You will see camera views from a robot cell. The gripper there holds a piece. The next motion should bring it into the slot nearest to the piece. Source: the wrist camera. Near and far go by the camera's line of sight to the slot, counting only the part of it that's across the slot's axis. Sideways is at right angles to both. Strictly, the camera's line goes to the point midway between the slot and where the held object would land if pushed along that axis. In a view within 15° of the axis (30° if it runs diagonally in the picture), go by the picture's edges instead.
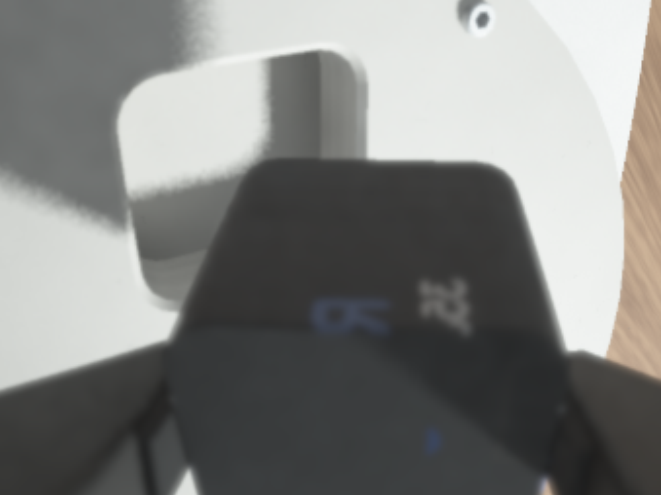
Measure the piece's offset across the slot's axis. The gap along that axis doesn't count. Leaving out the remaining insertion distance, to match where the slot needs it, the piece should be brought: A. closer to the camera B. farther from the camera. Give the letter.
A
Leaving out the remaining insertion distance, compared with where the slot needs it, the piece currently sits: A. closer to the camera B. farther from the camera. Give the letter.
B
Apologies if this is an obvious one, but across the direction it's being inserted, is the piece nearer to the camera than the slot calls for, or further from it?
further
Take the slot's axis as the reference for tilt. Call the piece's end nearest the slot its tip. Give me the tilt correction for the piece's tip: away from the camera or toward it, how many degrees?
Toward the camera, 22°
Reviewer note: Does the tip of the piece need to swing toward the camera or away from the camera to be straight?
The tip needs to swing 22° toward the camera.
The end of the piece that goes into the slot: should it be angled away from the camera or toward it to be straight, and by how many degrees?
Toward the camera, 22°
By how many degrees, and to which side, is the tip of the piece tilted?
26° to the right
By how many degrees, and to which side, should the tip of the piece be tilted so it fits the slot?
26° to the left
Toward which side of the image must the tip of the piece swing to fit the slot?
Left
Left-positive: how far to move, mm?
2.9 mm
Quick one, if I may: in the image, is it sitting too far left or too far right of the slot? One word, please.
right
